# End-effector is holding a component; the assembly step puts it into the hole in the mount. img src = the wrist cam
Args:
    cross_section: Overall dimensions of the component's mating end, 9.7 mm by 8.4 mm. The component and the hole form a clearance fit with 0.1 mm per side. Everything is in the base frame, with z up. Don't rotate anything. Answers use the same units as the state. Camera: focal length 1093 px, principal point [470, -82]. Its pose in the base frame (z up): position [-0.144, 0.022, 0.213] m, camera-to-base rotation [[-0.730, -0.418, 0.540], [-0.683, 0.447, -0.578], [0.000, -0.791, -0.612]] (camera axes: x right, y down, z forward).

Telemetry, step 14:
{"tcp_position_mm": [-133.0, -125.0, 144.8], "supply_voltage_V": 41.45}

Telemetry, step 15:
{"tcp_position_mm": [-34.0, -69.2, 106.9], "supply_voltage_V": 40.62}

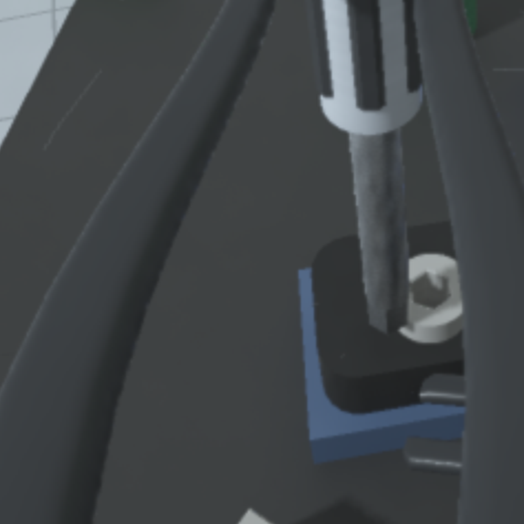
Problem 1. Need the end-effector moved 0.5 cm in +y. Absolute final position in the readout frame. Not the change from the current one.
[-34.0, -64.2, 106.9]
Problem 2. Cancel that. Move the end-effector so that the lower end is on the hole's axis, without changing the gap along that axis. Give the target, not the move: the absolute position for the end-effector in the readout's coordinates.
[-35.7, -80.3, 106.9]
